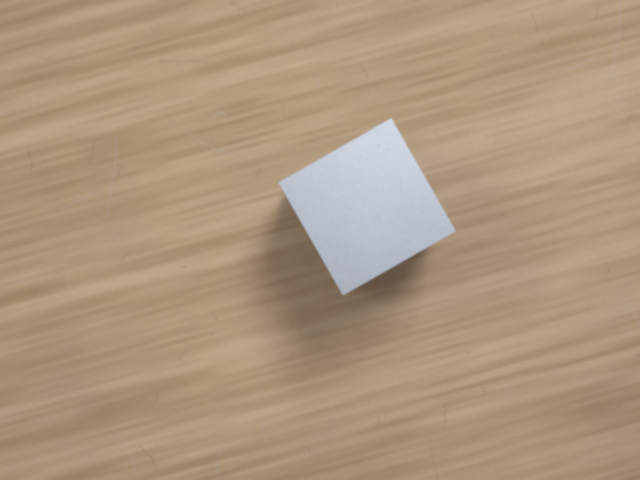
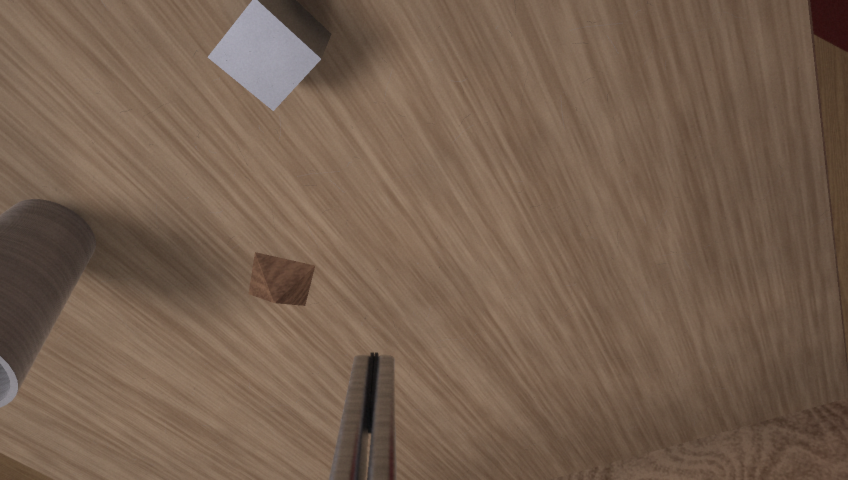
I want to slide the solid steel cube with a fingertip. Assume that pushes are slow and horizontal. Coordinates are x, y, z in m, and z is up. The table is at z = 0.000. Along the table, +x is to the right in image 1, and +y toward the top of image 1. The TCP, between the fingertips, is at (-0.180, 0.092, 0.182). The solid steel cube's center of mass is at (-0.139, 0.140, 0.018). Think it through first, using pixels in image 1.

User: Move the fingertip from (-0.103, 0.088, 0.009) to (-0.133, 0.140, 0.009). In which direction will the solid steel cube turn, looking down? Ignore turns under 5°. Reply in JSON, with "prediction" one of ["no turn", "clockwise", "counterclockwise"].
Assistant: Center of mass: (363, 209)
Path: (477, 379) to (382, 212)
Looking along the push, its line passes 0.005 m right of the center of mass.
Pushing on the right turns it counterclockwise.
Answer: {"prediction": "counterclockwise"}
